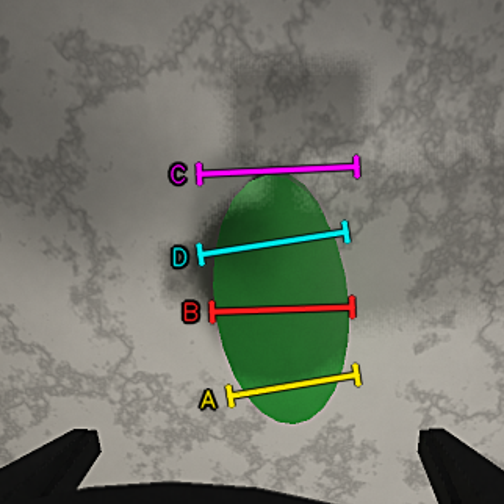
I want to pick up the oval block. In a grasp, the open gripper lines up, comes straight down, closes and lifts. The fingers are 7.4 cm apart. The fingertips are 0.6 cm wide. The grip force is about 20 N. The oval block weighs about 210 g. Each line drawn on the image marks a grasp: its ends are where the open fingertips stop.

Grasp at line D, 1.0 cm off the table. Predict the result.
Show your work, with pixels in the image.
Open fingertips: (200, 254) and (345, 231)
Way in: clear.
The fingers overlap it by 3.2 cm from their tips.
Width at the pads: 5.4 cm
Once gripped, the pads press on it about 10° from head-on.
Weight: about 210 g
Center of mass: (283, 298), 2.6 cm horizontally from the middle of where it's gripped
The pads can hold that.
Answer: It's held firmly, and lifts cleanly.
